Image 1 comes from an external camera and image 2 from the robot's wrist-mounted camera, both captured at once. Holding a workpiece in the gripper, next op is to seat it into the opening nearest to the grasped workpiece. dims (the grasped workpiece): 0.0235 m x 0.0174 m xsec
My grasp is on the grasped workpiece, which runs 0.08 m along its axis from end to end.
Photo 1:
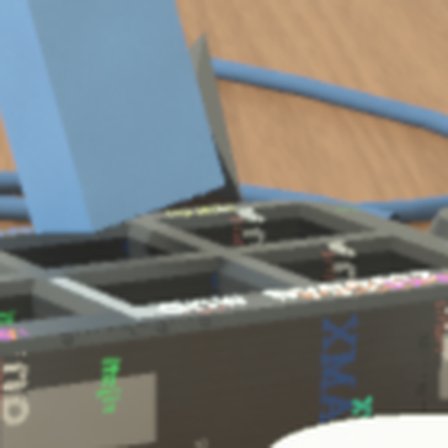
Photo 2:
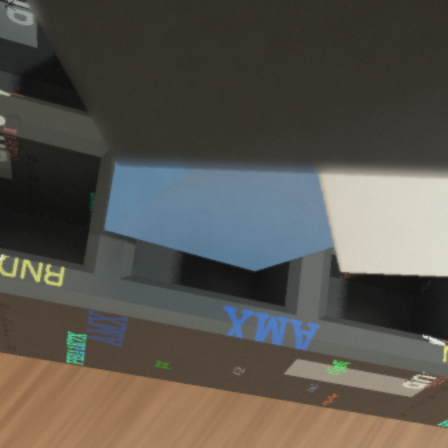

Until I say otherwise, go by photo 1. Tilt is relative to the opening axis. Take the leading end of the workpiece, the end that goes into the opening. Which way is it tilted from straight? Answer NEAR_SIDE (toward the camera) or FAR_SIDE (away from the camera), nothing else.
NEAR_SIDE
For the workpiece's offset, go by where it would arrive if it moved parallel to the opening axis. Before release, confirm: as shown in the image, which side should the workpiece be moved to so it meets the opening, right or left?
Left
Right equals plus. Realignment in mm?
-6 mm
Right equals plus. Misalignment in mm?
6 mm
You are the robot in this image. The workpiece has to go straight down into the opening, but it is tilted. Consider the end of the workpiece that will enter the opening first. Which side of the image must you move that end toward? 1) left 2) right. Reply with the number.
1
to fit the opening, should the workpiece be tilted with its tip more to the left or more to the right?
left
